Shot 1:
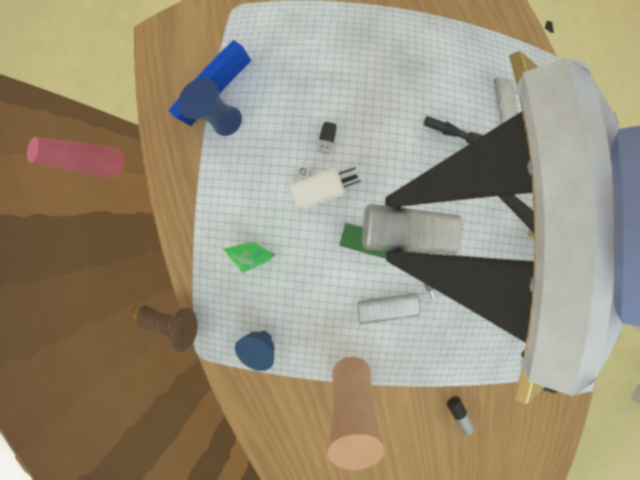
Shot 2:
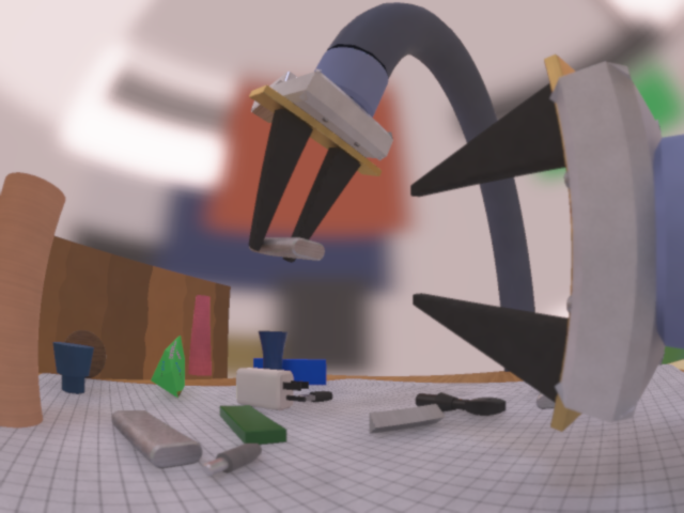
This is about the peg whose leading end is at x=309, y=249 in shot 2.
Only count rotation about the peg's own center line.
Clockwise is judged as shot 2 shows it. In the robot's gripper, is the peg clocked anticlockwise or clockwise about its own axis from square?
anticlockwise
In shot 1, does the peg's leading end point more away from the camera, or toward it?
away
